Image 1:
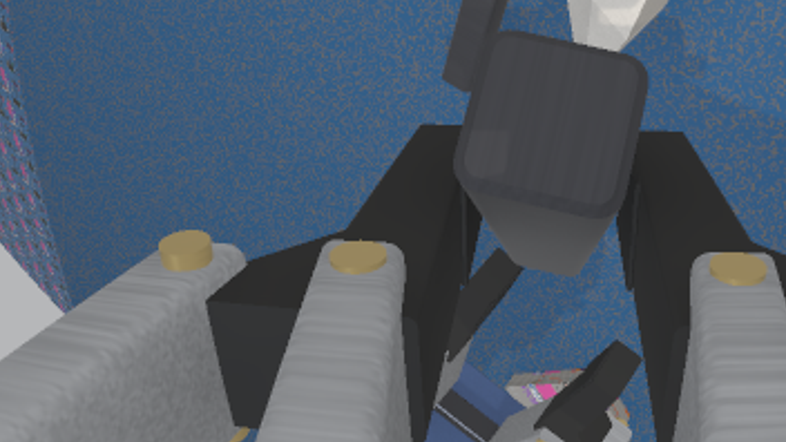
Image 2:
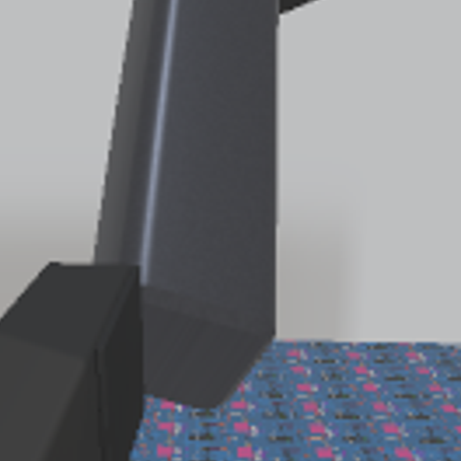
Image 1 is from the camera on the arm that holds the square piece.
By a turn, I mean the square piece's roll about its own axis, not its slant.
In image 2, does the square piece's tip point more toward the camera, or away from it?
Toward

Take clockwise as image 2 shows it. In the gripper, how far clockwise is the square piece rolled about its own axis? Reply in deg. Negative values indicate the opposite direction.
-12

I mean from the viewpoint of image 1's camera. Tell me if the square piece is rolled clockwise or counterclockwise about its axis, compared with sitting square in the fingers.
Clockwise

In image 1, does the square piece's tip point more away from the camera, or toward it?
Away

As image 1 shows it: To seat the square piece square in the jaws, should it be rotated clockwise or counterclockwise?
Counterclockwise

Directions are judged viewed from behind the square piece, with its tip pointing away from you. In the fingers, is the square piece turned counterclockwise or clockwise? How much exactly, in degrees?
12 degrees clockwise
